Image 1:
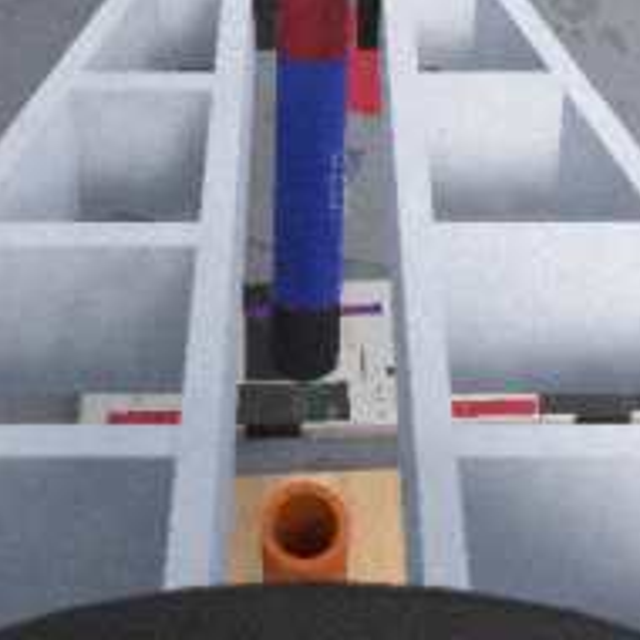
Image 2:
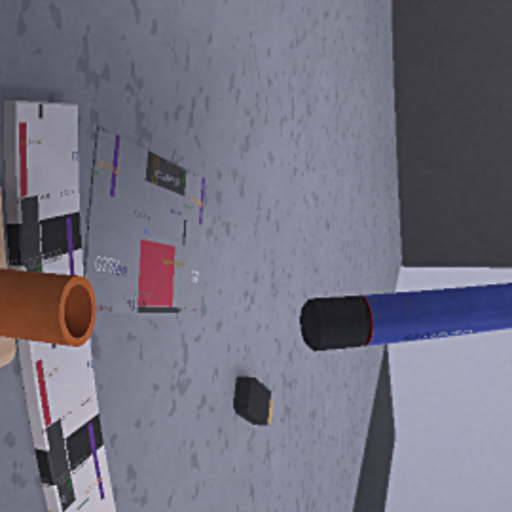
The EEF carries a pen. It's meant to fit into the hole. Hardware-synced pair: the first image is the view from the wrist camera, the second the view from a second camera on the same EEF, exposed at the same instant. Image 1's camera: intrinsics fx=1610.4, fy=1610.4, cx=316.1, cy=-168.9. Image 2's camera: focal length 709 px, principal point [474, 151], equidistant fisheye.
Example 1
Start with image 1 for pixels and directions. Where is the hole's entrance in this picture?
[304, 525]
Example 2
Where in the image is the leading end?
[304, 368]
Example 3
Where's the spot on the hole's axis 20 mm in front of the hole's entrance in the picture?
[304, 462]
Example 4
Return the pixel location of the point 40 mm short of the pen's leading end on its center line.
[312, 63]
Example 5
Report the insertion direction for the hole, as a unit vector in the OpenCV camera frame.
[0.00, 0.72, 0.69]
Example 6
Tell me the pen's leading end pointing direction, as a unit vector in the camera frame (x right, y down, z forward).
[-0.03, 0.98, 0.18]
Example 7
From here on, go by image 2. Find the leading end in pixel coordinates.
[306, 325]
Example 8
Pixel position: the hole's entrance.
[78, 311]
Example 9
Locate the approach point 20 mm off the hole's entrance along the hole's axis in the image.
[178, 320]
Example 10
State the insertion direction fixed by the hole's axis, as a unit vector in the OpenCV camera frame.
[-1.00, 0.00, 0.01]
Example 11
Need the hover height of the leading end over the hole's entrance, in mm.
41.9 mm
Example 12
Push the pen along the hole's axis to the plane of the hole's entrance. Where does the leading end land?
[84, 308]
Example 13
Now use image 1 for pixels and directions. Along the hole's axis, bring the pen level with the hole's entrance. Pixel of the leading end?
[304, 511]
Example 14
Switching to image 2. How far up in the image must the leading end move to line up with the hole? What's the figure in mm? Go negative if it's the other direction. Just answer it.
-0.5
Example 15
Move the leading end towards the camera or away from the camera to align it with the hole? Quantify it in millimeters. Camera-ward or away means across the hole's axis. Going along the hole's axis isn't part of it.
towards, 1.9 mm
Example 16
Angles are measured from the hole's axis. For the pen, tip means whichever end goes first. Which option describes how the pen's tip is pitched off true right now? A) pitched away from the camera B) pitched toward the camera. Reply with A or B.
B
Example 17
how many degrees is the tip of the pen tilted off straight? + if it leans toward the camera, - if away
+33°
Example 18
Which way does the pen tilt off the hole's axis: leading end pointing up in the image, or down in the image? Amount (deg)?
down, 7°
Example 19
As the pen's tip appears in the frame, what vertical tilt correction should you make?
Tip tilted up
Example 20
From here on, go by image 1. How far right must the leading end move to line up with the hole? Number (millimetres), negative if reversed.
0.0
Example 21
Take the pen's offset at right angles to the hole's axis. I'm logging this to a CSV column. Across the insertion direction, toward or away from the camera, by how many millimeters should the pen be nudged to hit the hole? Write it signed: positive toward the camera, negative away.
2.0
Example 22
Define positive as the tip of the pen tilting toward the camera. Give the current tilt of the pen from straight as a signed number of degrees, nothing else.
33
